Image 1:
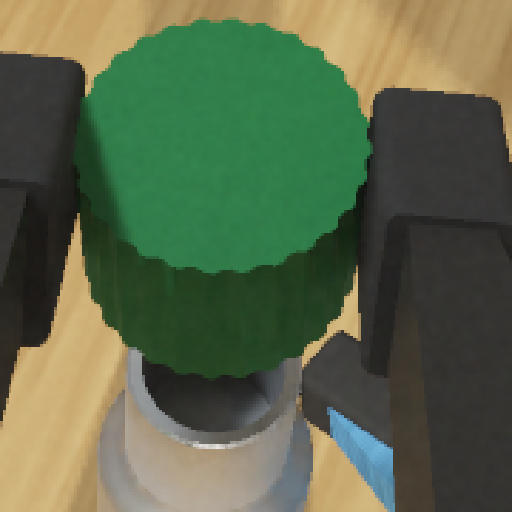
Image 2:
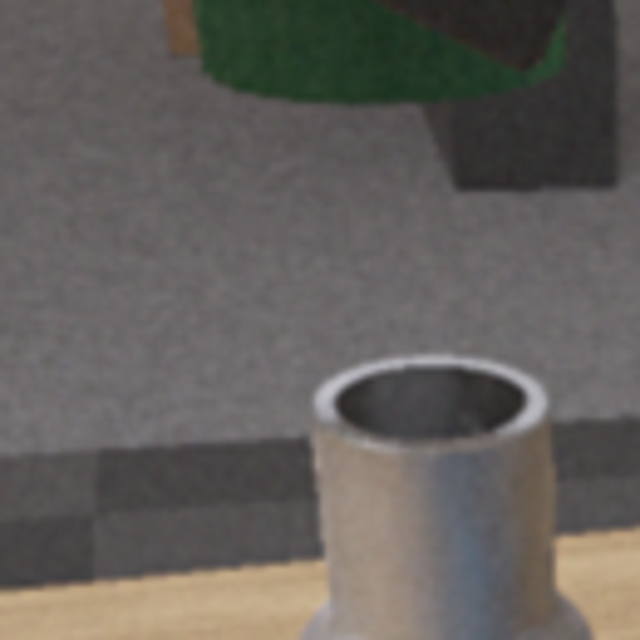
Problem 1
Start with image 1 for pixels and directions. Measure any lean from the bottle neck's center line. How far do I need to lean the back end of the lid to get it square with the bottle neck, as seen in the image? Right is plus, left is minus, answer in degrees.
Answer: 3°
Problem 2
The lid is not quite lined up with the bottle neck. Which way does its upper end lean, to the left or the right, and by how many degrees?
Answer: To the left, 3°
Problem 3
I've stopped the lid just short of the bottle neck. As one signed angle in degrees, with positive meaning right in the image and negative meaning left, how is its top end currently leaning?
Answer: -3°
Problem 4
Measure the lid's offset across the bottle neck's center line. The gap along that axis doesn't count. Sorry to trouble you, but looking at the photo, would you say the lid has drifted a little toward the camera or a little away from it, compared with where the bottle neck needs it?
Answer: toward
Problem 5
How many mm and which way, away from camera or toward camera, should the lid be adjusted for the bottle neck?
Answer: 1.3 mm away from the camera.
